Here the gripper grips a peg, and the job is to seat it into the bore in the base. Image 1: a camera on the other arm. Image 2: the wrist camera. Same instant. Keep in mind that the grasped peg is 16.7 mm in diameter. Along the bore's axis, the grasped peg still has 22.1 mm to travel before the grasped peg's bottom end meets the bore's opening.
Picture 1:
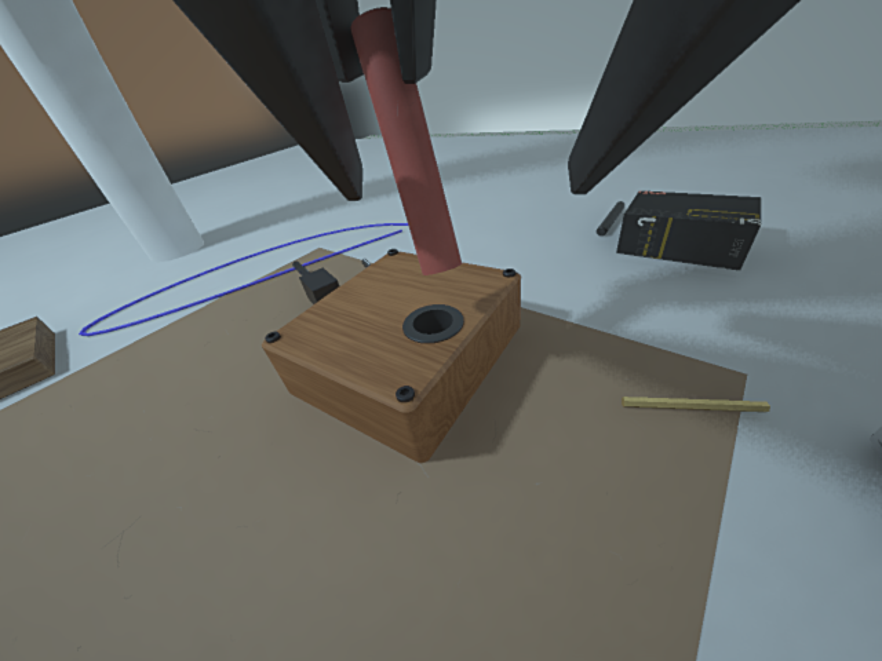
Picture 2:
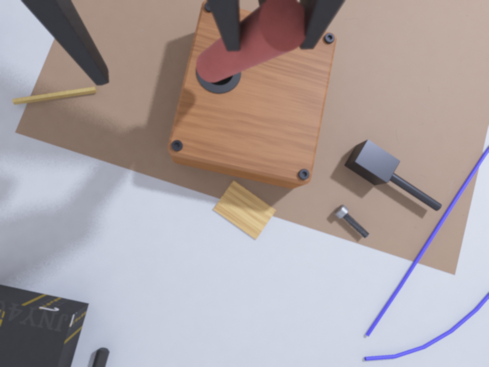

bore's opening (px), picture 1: [432, 321]
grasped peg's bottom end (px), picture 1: [442, 268]
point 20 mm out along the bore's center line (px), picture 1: [425, 281]
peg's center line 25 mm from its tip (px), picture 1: [425, 205]
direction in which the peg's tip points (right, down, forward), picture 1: [0.27, 0.91, 0.31]
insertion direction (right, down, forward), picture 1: [0.13, 0.78, 0.62]
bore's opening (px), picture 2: [218, 71]
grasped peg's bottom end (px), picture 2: [211, 66]
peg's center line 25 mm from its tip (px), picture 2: [225, 57]
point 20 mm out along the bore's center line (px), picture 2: [220, 55]
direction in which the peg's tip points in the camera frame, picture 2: [-0.36, -0.15, 0.92]
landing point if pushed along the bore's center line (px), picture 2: [210, 82]
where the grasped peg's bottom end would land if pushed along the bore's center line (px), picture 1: [448, 312]
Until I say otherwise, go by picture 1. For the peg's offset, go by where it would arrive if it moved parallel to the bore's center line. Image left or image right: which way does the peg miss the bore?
Image right
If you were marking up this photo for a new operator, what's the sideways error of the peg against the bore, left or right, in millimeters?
Right, 7.5 mm
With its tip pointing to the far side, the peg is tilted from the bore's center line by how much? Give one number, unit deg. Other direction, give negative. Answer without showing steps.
-20
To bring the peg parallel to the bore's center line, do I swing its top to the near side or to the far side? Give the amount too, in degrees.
20 degrees to the near side
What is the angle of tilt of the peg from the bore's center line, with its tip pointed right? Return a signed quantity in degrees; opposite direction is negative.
7
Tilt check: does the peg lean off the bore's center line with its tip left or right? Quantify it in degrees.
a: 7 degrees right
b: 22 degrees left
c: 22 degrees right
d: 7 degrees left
a
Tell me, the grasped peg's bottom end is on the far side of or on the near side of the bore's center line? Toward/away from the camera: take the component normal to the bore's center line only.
far side
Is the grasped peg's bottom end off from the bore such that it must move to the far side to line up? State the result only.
no
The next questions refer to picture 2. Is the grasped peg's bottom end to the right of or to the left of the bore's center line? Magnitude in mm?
4.3 mm left
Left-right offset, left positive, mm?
4.3 mm
